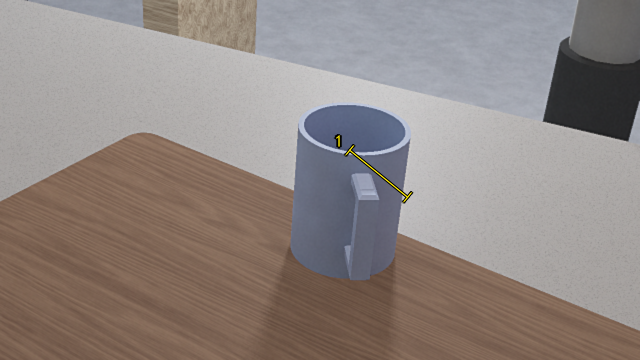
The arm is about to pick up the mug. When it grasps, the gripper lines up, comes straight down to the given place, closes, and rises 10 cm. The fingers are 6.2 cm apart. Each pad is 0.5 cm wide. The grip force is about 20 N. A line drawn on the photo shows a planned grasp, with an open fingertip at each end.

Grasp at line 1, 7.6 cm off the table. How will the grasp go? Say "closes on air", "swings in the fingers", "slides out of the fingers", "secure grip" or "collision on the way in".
secure grip
